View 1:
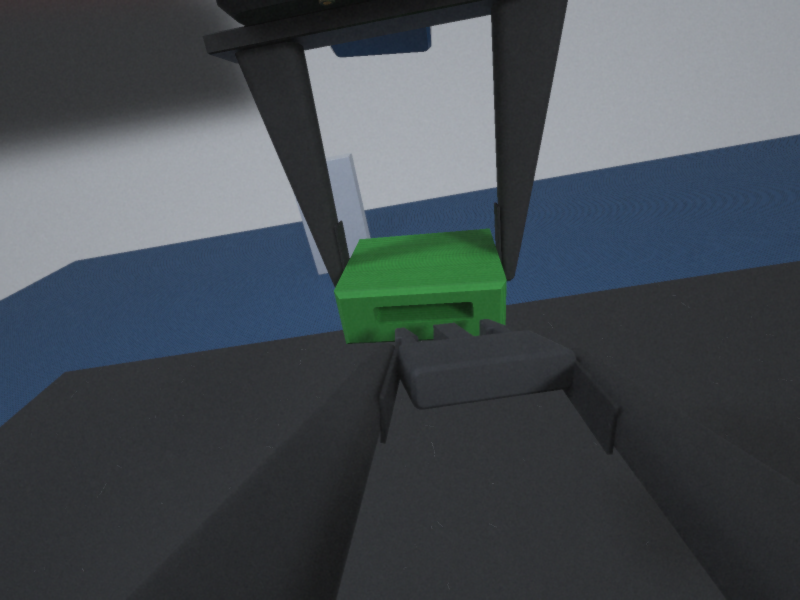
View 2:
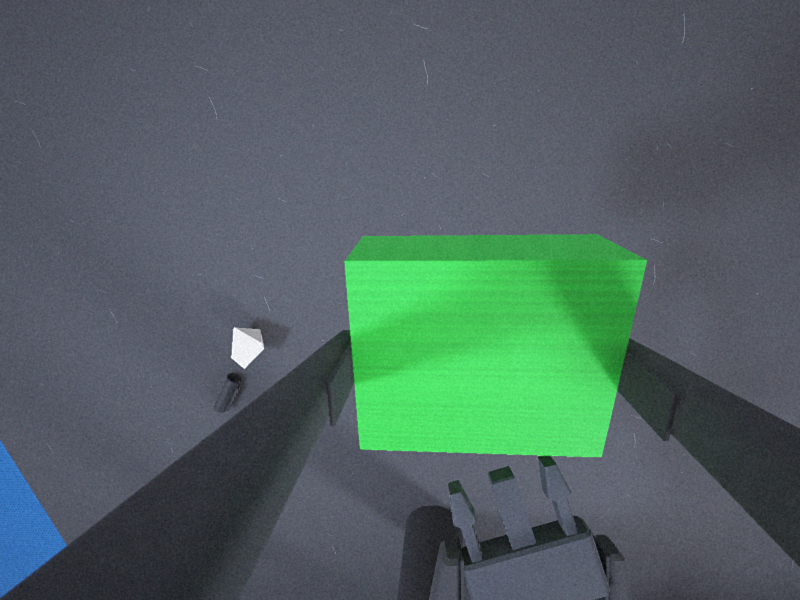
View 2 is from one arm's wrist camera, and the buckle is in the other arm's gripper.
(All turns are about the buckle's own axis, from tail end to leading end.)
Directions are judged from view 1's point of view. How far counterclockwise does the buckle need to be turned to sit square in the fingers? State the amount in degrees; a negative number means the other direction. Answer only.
-3

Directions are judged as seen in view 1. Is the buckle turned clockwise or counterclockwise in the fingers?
Counterclockwise

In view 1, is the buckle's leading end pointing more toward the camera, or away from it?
Away
